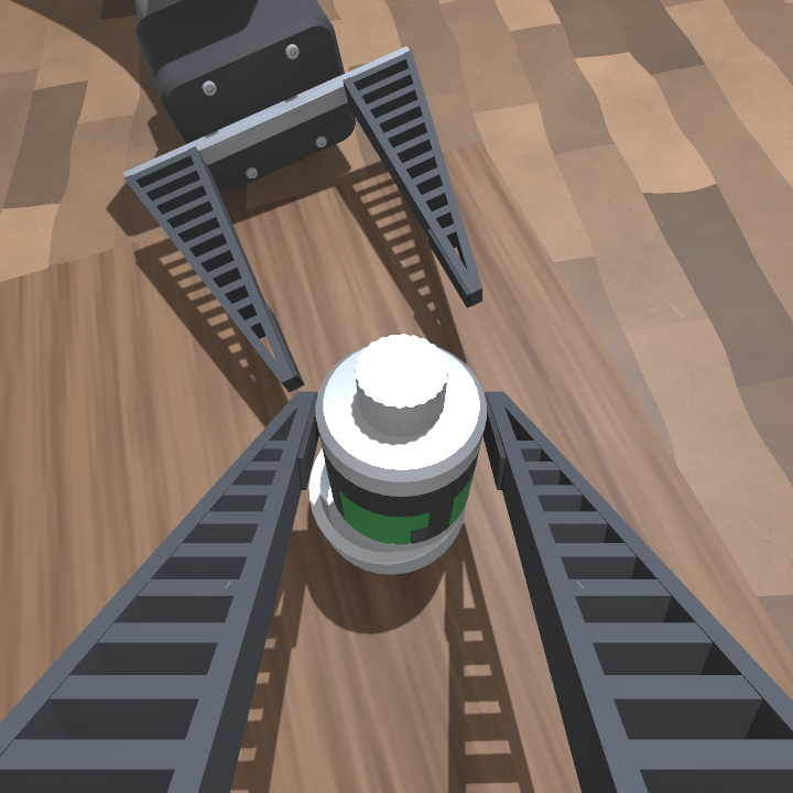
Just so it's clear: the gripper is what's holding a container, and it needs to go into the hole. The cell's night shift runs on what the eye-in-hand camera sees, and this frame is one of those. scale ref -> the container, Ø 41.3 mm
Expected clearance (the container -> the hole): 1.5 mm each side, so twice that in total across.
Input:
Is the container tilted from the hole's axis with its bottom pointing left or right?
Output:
Left

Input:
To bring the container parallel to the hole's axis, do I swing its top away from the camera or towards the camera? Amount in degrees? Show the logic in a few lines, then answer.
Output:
If it were straight, the container would be seen about 19° from end-on
It's seen about 26° from end-on
Its top leans 26 - 19 = 7° away from the camera, so its bottom points towards the camera
=> Towards, 7 degrees

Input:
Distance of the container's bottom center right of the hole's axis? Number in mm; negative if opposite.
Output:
3.4

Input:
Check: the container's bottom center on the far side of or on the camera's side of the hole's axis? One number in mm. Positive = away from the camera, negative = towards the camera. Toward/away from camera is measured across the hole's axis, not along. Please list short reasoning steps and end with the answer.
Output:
Bottom at (400, 487), hole at (387, 482)
Gap along the axis ≈ 6.8 mm
Pushed straight in, it lands at (401, 494)
Its miss has a component of 15.4 px towards the camera
Scale that way ≈ 3.0 px/mm
Offset = 15.4 / 3.0 = 5.1 mm
=> -5.1

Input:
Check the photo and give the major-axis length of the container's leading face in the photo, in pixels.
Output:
121 px

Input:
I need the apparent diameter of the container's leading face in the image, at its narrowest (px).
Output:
110 px

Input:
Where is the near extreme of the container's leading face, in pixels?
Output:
(416, 544)

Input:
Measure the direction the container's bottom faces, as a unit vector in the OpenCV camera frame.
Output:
[0.00, 0.58, 0.82]

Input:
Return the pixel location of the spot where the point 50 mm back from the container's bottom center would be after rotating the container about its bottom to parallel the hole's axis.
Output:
(384, 418)
